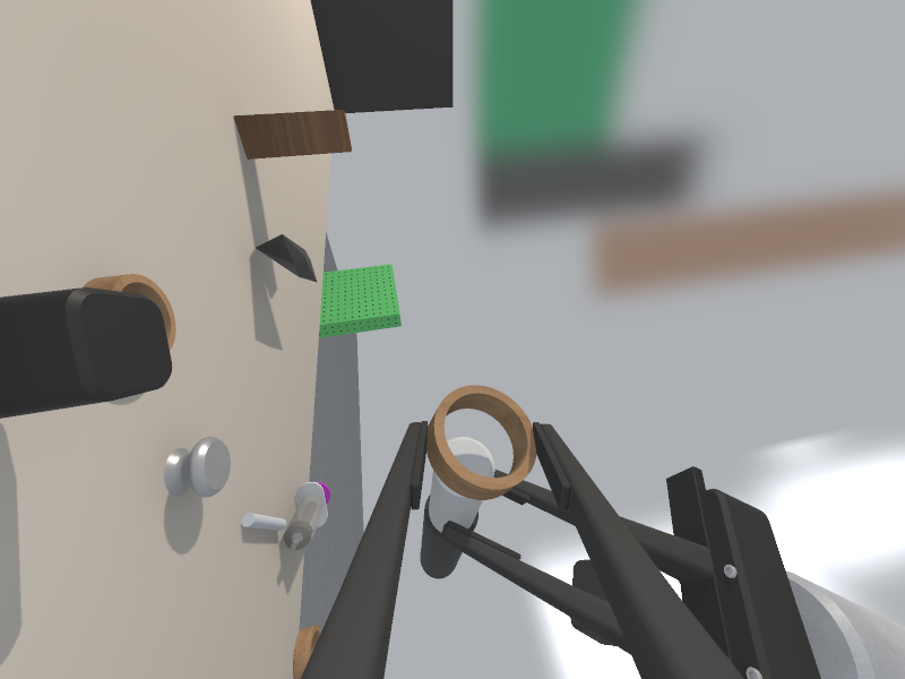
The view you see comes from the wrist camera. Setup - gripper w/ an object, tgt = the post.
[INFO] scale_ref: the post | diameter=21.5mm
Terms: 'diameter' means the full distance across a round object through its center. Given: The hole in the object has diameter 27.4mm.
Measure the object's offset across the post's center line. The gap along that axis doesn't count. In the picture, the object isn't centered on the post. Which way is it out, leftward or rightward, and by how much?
Rightward, 1.6 mm

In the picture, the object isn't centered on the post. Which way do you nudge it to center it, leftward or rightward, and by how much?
Leftward, 1.6 mm

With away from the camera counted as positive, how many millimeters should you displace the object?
-2.1 mm

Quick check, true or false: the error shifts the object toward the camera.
False

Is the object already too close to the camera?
No

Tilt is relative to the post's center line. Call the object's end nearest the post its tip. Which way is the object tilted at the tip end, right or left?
Left

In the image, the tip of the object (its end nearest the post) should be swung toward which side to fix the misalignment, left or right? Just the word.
right
